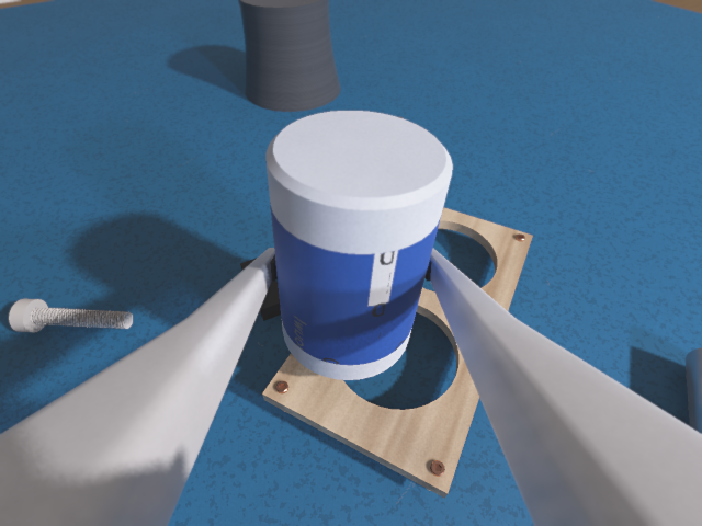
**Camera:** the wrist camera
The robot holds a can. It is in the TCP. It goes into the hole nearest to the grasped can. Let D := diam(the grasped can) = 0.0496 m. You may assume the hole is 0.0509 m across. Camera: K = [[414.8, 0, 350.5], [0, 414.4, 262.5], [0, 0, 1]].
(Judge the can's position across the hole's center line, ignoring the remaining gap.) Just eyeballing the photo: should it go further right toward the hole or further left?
It should go further right.
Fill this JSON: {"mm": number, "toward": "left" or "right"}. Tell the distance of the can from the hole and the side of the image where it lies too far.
{"mm": 20.5, "toward": "left"}
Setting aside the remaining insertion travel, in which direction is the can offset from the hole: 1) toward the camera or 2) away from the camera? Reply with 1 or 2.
2
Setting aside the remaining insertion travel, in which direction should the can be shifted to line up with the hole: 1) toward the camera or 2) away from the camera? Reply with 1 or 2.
1
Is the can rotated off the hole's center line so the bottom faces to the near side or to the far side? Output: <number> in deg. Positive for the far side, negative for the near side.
-3
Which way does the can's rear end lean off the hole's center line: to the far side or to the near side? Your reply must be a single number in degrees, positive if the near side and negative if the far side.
-3
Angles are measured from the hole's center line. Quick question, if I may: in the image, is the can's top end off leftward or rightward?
It is off 3° rightward.
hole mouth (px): (396, 349)
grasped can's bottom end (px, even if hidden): (346, 326)
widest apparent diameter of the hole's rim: 126 px
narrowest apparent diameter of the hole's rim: 108 px
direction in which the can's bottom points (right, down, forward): [-0.06, 0.72, 0.70]
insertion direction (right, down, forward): [0.00, 0.68, 0.73]
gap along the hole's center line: 11.0 mm
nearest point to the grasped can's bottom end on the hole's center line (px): (398, 334)
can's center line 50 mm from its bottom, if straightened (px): (344, 234)
